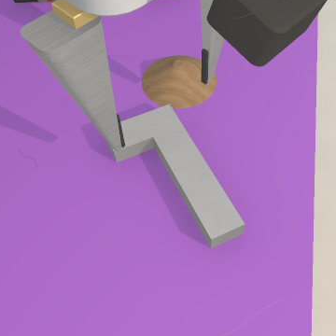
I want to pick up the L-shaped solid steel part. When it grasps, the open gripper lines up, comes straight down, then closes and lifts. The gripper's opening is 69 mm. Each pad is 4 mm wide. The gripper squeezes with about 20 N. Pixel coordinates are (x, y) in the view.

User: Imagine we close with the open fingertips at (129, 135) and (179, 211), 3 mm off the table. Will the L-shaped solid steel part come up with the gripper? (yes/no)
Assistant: no
